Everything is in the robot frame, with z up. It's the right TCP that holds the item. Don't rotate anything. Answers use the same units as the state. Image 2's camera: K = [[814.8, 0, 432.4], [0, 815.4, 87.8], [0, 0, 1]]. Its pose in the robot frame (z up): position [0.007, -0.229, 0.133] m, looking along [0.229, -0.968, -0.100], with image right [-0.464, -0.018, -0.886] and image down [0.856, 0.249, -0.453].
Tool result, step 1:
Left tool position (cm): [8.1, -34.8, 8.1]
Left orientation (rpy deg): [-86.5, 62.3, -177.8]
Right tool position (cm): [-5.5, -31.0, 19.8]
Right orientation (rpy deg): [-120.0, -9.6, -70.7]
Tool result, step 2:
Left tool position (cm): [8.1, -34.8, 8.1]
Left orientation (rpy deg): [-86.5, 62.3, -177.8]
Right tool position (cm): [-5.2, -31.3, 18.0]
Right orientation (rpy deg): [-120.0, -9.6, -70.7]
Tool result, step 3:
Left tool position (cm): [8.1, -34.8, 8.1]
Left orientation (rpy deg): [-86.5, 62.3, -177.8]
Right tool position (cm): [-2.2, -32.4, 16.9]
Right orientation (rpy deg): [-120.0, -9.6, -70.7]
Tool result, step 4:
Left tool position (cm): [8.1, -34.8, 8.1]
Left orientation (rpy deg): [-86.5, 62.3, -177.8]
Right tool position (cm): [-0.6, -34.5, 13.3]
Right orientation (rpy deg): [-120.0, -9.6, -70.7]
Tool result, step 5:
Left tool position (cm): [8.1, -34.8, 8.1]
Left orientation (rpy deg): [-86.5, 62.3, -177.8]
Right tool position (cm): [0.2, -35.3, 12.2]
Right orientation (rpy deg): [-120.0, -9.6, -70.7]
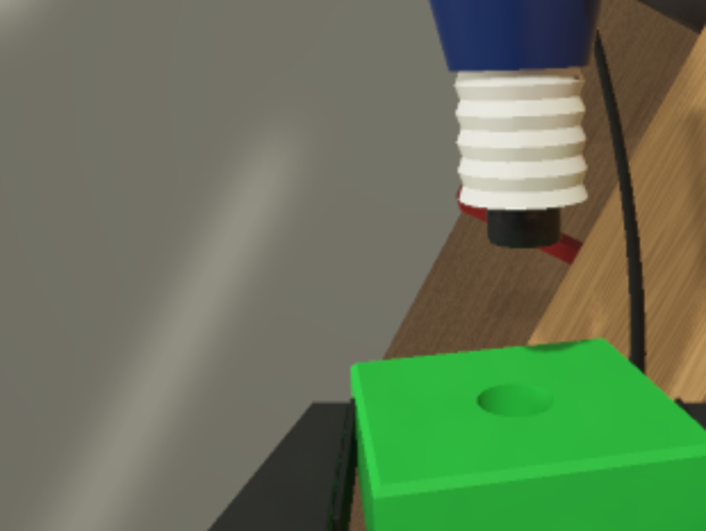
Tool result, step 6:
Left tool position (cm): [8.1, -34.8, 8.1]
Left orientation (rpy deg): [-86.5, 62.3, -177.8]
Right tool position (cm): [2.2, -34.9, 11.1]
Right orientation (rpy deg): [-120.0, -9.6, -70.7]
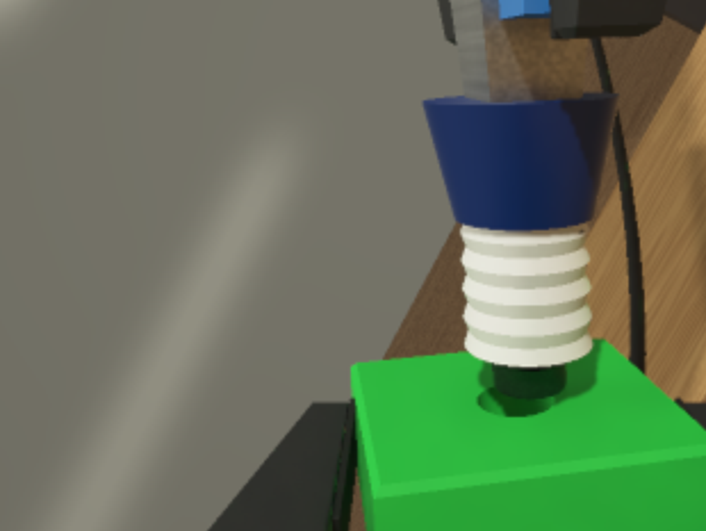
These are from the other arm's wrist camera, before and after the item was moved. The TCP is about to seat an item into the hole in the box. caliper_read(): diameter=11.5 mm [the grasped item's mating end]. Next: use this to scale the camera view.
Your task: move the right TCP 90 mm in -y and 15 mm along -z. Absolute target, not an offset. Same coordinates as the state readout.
[2.2, -43.9, 9.6]
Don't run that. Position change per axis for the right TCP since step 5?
[2.0, 0.4, -1.1]
